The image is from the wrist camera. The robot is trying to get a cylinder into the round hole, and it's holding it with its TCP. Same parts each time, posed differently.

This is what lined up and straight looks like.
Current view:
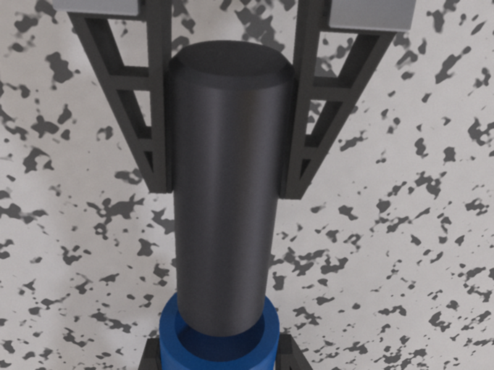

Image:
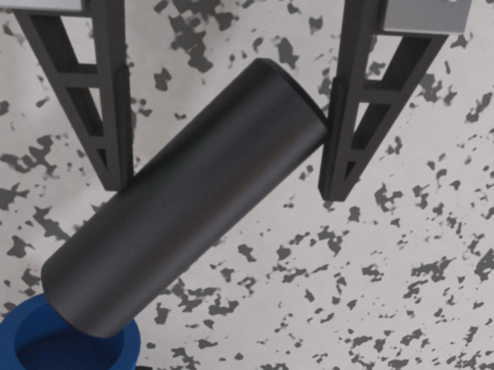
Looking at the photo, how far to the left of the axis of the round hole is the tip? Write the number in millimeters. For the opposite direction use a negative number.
+0.1
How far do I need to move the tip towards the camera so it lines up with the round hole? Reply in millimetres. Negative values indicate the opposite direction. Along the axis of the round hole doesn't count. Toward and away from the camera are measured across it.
-0.7
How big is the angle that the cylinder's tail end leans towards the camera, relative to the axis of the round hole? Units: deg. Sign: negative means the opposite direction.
-9.5
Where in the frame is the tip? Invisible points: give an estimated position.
x=79, y=299
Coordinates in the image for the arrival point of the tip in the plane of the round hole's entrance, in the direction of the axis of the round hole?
x=71, y=339
